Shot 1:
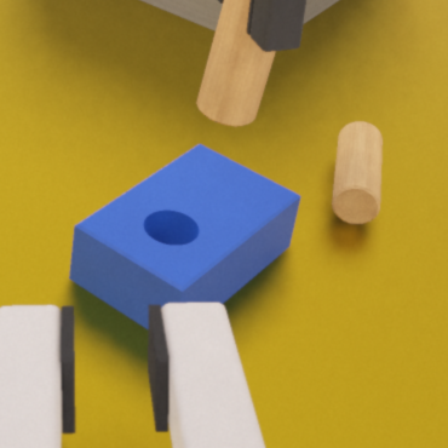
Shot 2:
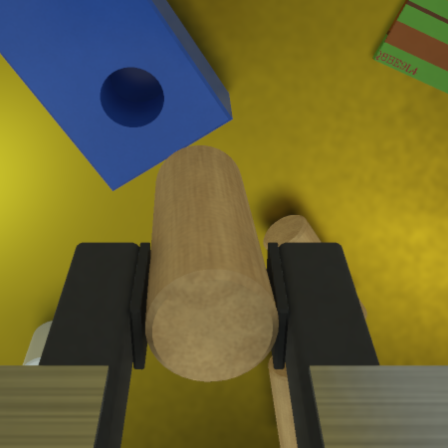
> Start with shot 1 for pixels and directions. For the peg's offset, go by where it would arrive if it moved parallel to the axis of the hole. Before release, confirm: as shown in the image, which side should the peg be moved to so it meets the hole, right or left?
Left
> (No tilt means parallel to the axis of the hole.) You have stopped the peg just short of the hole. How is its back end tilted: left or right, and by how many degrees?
Right, 5.1°
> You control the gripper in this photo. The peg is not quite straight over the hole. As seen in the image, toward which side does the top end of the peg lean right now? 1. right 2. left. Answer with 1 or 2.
1
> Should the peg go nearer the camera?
No
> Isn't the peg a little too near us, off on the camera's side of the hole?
Yes
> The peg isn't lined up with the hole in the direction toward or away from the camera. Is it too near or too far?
Too near
